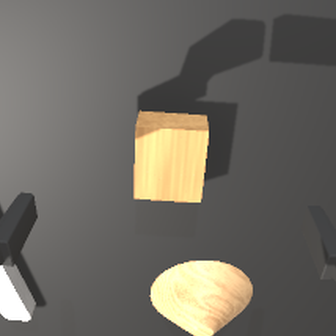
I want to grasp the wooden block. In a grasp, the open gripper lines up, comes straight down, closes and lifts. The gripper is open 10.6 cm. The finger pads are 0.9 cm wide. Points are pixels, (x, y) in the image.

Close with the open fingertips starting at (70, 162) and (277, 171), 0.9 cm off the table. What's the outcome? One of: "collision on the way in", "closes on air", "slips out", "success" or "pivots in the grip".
success
